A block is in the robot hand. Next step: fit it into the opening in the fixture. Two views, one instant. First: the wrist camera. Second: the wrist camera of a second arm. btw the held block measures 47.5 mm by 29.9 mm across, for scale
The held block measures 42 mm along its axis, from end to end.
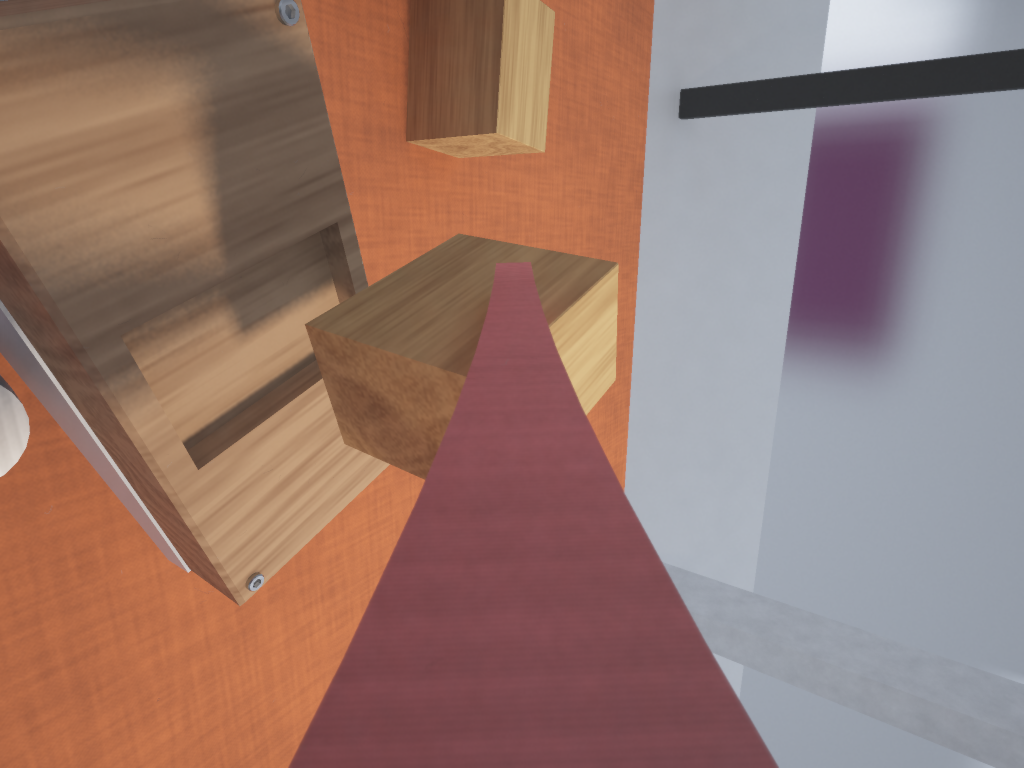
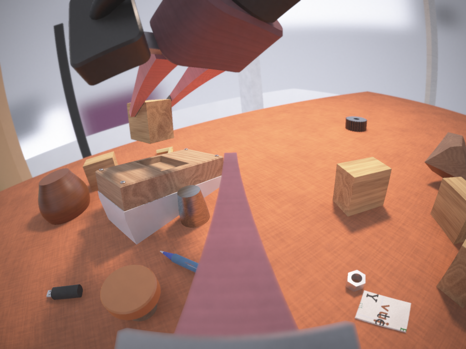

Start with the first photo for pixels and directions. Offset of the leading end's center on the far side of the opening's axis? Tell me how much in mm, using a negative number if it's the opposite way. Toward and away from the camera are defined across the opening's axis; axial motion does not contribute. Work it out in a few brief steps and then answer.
The first photo: leading end at (403, 333), opening at (270, 340)
The second photo: leading end at (151, 138), opening at (161, 162)
Let g be the gap along the axis, d the offset away from the first photo's camera, and s the offset downward in the first photo
s ≈ -12.7 mm
In the first photo it looks 24.6 mm out along the axis: 0.66 g + 0.75 d + 0.05 s = 24.6
In the second photo it looks 27.5 mm out along the axis: 0.97 g + 0.25 d - 0.06 s = 27.5
Solving: g = 24.4 mm, d = 12.1 mm
So: 12.1
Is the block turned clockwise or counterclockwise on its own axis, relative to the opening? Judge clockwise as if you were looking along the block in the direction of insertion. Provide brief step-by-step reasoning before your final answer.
Across its leading end, its midline runs from (390, 273) to (415, 385)
Matched to the opening, that would run from (388, 274) to (416, 384)
So it's rolled about 2° clockwise
So: Clockwise
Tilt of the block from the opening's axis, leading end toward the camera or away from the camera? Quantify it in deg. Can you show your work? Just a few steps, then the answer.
If it were straight, the block would be seen about 52° from end-on
It's seen about 50° from end-on
Its back end leans 52 - 50 = 2° toward the camera, so its leading end points away from the camera
So: 2 deg away
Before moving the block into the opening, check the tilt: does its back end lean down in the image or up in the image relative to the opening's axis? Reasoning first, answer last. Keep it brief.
Leading end at (403, 333)
10 mm back along its center line: (437, 343)
If it were straight, that would be at (437, 345)
The difference has a component of 1.9 px up in the image
At about 4.52 px/mm, that's 1.9 / 4.52 = 0.4 mm
Its back end leans asin(0.4 / 10) = 2° that way, so its leading end points down in the image
So: Up
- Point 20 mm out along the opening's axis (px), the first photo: (332, 367)
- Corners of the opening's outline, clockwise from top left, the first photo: (120, 335), (337, 221), (368, 344), (198, 470)
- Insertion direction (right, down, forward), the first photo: [-0.85, -0.31, 0.43]
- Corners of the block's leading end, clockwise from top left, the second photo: (130, 139), (152, 134), (174, 138), (150, 144)
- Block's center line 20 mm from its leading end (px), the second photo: (149, 120)
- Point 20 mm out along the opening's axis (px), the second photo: (160, 144)
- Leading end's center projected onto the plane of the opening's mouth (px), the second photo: (152, 159)
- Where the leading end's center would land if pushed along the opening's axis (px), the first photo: (327, 305)
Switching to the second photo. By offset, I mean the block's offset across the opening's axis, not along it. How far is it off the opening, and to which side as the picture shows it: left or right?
9.1 mm to the left
